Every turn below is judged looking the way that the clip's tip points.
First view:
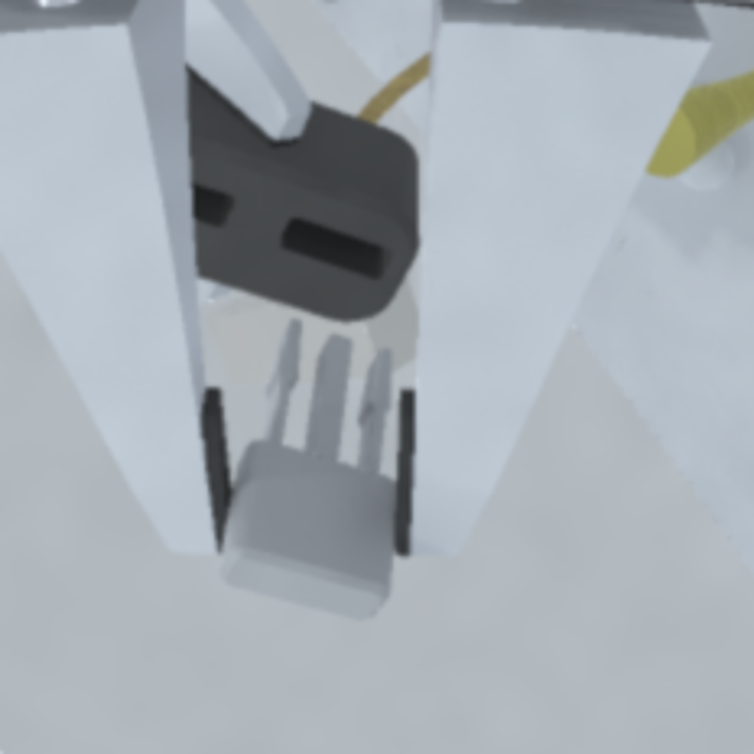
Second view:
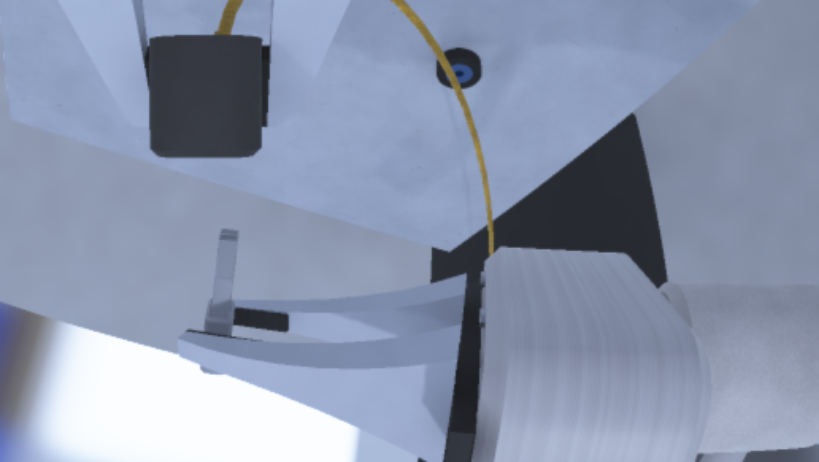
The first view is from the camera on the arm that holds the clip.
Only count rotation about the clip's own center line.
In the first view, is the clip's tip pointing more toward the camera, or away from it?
Away
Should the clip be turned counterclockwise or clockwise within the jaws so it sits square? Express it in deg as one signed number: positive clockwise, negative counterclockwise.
-21
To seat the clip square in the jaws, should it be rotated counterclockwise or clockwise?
Counterclockwise
